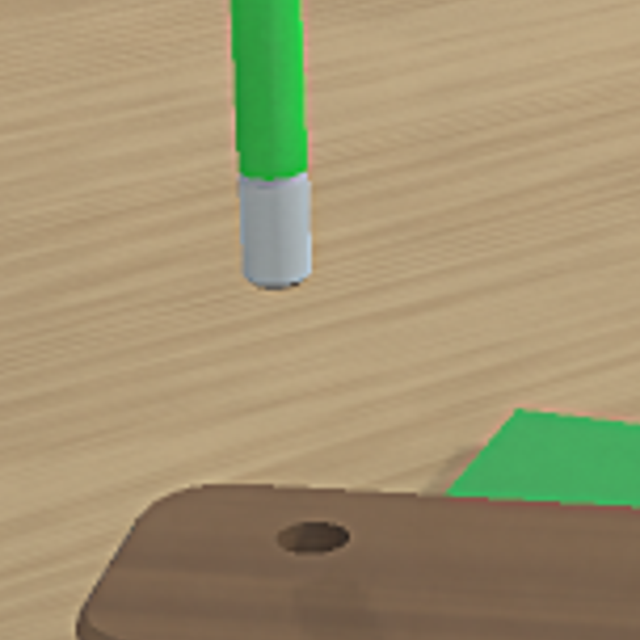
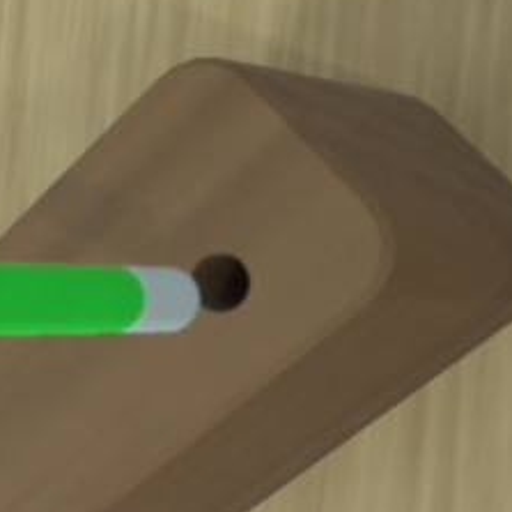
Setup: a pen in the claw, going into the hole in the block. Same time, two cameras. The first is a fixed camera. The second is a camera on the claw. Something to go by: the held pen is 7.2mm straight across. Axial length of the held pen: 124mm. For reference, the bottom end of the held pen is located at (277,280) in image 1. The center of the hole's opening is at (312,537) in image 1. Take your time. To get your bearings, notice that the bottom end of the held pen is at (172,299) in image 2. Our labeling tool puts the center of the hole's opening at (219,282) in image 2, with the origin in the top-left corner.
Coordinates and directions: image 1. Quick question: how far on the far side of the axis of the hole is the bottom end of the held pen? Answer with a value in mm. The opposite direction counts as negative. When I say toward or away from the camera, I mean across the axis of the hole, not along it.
7.3
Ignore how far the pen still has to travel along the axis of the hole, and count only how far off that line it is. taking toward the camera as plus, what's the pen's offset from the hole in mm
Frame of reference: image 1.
-7.3 mm
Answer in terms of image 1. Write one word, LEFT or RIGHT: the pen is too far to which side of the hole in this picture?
LEFT
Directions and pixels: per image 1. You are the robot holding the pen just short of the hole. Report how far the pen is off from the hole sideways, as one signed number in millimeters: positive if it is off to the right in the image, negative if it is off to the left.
-2.6 mm
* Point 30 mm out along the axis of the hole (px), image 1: (303,268)
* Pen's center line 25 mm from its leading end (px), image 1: (267,51)
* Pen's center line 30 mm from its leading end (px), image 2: (20,298)
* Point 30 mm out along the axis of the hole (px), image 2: (91,281)
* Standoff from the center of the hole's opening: 25.9 mm
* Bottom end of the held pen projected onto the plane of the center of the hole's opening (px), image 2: (280,299)
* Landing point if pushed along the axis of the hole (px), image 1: (286,509)
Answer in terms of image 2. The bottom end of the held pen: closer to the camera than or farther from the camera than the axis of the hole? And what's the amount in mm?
Closer, 7.5 mm
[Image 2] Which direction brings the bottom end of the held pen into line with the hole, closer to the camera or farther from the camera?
Farther
